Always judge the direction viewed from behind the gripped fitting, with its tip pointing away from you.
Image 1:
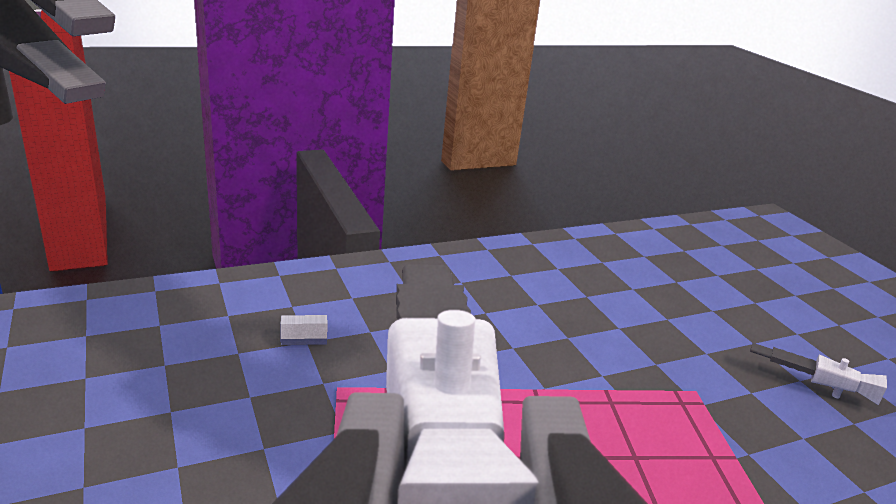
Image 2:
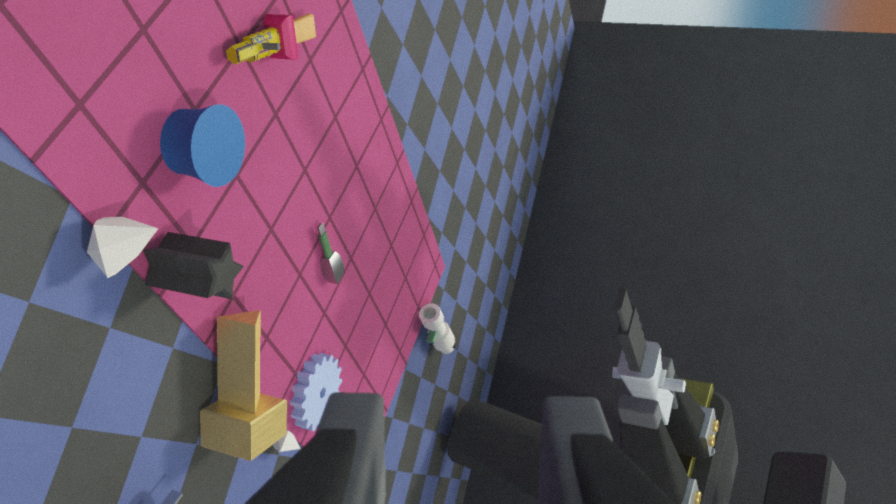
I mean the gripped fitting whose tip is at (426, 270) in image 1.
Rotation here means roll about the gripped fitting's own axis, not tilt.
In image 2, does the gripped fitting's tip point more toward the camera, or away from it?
Toward
